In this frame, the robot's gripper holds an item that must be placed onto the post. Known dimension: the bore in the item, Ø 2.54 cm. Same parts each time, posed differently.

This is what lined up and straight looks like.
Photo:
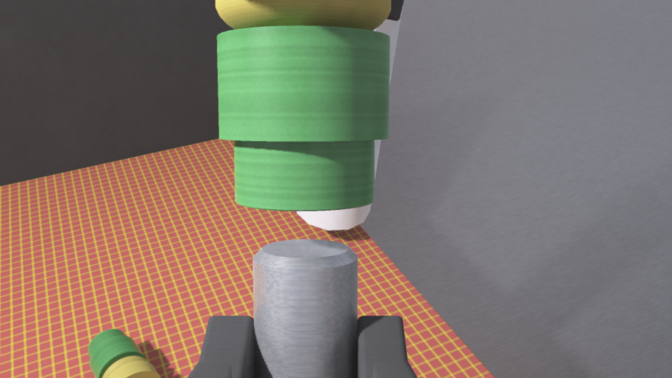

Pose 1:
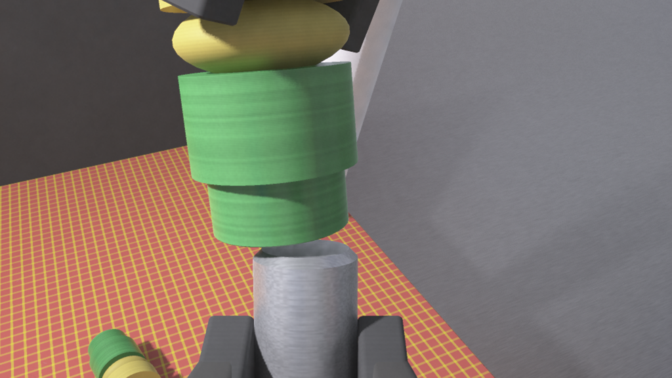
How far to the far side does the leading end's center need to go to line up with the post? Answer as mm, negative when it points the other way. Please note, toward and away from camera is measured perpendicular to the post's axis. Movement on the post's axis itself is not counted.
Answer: -3.6

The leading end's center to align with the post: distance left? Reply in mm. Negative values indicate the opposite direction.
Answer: -5.4
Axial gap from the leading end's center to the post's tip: 4.6 mm

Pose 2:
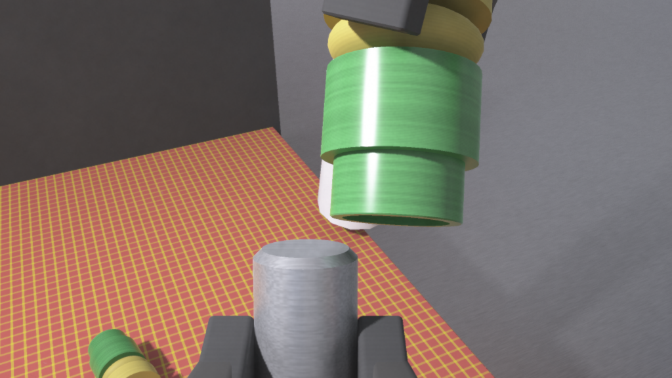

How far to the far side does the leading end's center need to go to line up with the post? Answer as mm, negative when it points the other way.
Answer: -6.5

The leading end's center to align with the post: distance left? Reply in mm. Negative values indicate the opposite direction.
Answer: 20.9
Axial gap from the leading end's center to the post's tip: 5.2 mm

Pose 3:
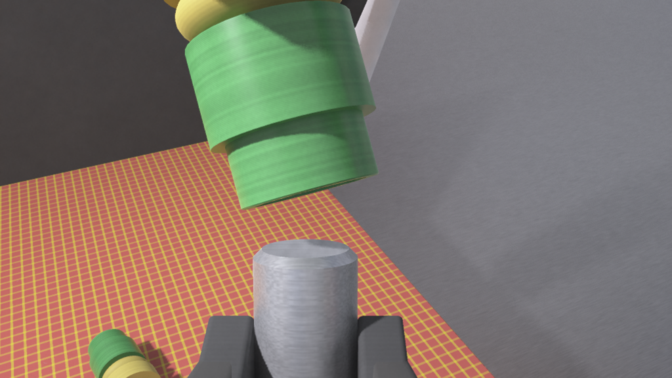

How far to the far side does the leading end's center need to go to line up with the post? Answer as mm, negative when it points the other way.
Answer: 2.9

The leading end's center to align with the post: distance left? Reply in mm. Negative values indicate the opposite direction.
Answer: 1.3
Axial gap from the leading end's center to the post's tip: 13.2 mm

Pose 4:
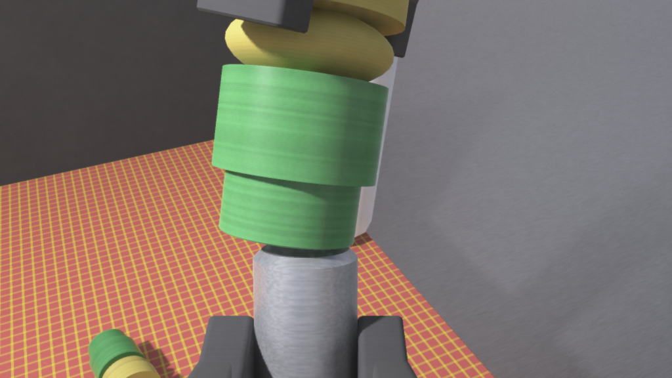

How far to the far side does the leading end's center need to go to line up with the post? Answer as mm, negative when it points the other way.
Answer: -2.7

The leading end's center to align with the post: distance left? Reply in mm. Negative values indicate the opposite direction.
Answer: -4.3
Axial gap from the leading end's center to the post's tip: 2.6 mm

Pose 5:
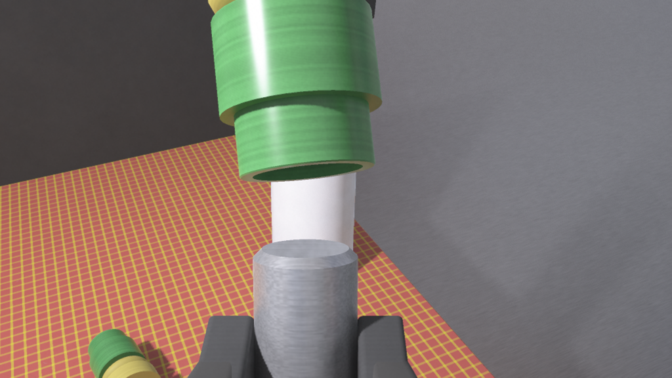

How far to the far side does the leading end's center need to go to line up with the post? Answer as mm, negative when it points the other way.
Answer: -2.9

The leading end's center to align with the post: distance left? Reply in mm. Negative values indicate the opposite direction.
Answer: 0.7
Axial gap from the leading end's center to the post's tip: 17.0 mm

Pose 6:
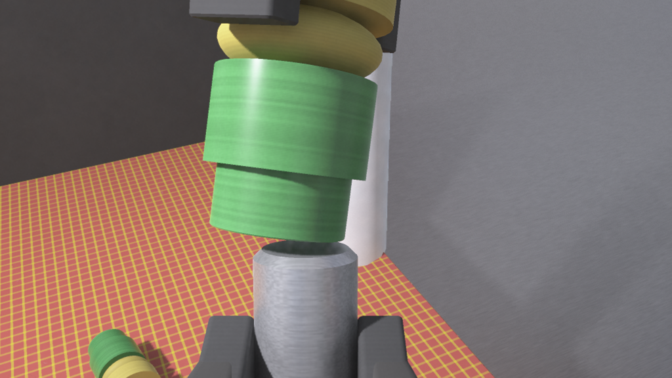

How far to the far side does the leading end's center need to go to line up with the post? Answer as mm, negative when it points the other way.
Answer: -3.1

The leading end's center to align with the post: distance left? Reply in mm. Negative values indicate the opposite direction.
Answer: -6.4
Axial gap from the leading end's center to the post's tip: 3.3 mm
